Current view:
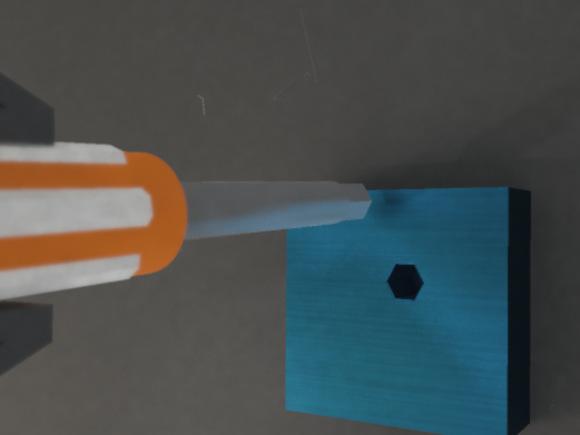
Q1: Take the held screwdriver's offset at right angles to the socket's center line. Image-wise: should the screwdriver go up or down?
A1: Down
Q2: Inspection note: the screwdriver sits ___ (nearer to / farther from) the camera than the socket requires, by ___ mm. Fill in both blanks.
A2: Farther from, 7.5 mm
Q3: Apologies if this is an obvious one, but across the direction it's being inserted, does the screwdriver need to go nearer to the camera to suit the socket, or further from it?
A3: nearer
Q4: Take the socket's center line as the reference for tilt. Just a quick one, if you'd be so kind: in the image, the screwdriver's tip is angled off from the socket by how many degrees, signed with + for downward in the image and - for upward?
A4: -4°
